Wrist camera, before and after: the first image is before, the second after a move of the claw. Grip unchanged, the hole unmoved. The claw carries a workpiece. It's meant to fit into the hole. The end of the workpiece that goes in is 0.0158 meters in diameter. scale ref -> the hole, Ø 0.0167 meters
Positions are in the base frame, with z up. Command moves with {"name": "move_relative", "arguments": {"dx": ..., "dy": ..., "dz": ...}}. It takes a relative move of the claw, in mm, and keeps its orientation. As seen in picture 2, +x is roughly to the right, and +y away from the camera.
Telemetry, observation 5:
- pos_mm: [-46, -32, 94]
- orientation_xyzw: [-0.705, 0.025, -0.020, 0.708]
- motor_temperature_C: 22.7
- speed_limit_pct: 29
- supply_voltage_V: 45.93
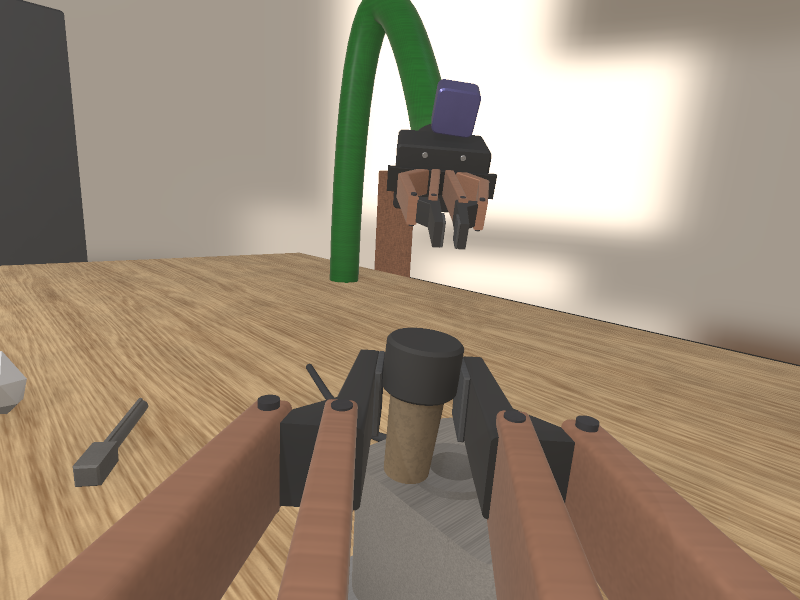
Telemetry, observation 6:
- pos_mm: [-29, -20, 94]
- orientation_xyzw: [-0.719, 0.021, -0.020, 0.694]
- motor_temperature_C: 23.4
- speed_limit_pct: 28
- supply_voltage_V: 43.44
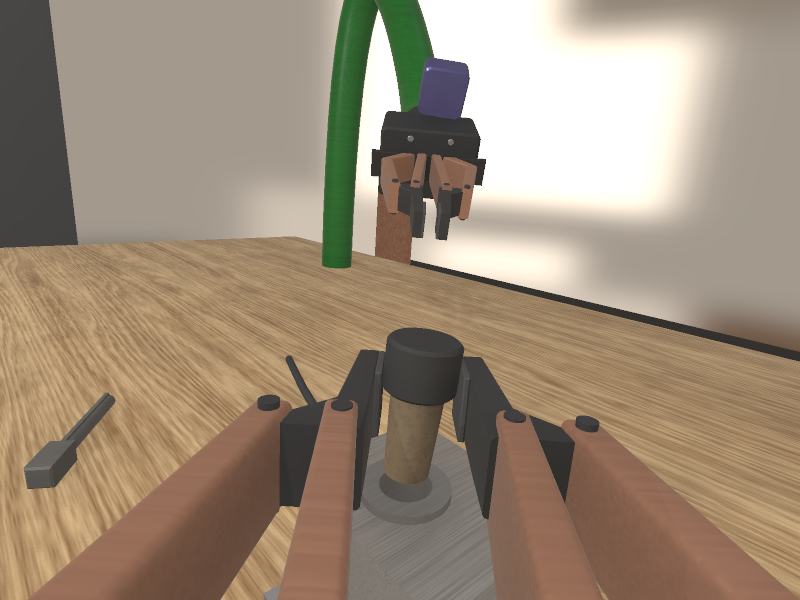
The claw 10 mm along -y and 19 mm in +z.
{"name": "move_relative", "arguments": {"dx": 0, "dy": -10, "dz": 19}}
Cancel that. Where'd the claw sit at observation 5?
[-46, -32, 94]
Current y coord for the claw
-20
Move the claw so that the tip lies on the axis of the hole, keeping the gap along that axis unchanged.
{"name": "move_relative", "arguments": {"dx": 0, "dy": 0, "dz": 0}}
